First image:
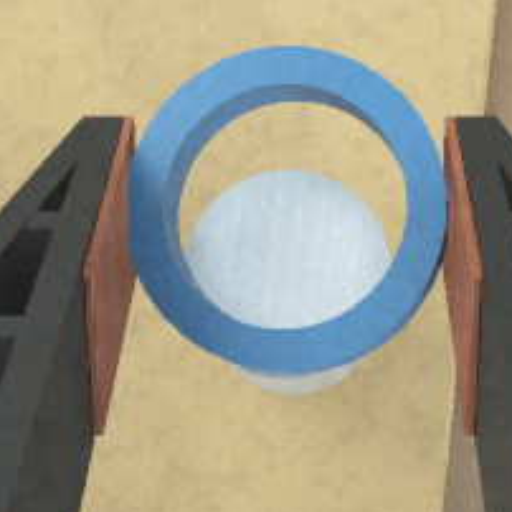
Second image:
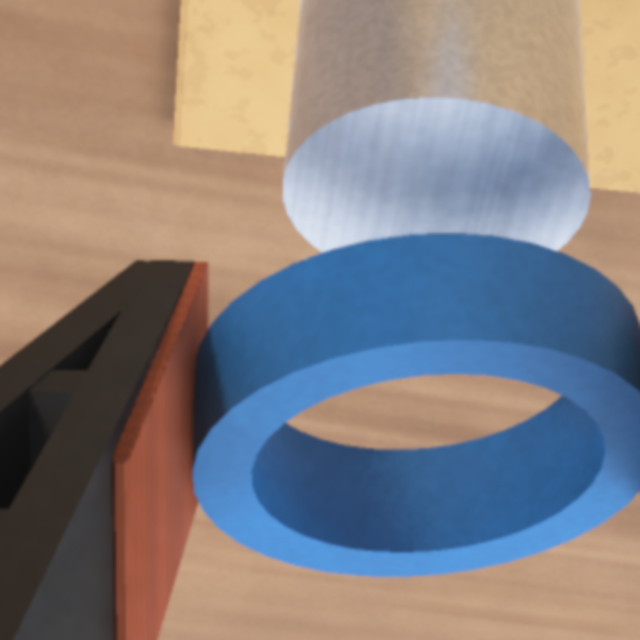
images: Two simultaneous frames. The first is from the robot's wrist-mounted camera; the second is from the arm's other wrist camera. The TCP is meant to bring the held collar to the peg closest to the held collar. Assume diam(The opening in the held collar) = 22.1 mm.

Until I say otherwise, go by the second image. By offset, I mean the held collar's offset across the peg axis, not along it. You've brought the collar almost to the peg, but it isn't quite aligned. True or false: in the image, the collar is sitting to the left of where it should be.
True
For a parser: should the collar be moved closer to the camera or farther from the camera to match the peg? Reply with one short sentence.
It should be moved closer to the camera.
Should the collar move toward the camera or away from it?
toward
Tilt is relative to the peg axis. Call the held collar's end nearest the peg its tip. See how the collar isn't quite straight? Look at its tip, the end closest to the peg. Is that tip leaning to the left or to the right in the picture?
Left
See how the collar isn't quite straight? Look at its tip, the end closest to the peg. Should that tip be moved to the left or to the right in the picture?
Right
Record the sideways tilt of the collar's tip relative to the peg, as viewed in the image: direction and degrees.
Left, 6°
